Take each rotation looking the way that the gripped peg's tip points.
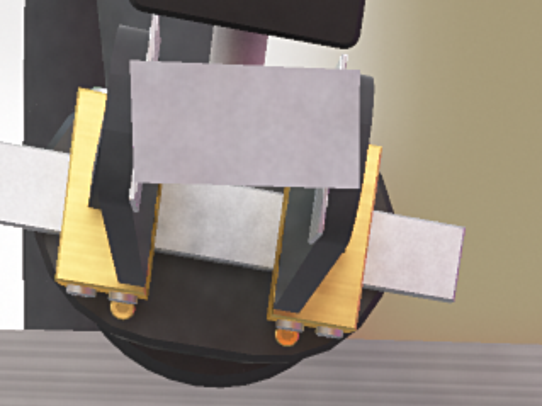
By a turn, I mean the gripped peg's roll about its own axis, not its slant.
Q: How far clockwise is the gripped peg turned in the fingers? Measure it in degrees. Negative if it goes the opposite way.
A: 9
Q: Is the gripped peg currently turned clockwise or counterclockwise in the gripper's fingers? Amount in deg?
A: 9 deg clockwise
